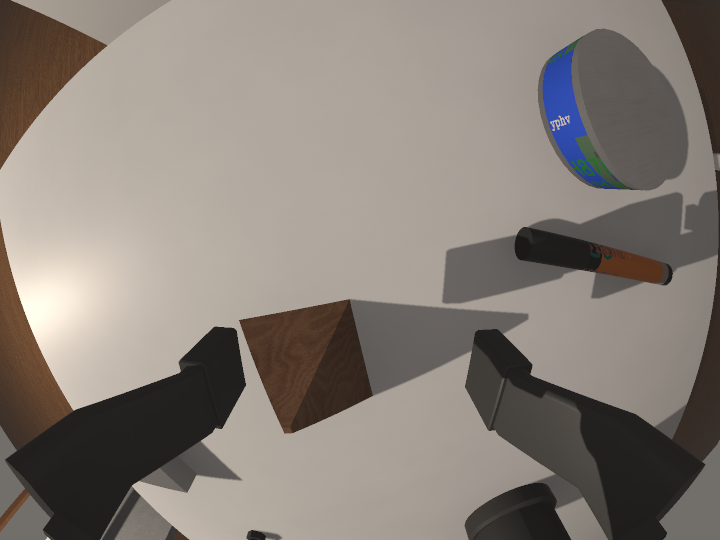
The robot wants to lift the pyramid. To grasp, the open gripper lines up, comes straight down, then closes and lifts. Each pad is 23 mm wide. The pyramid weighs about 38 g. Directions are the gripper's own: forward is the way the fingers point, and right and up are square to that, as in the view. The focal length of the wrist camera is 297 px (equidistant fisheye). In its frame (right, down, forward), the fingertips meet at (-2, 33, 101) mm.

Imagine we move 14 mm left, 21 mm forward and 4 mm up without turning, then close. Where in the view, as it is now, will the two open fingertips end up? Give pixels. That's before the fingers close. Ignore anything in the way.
(228, 323) and (423, 327)

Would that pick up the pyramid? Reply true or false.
false

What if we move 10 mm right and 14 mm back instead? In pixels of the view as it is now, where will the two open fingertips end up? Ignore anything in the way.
(254, 382) and (507, 378)

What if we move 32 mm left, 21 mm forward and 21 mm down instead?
(203, 368) and (378, 379)
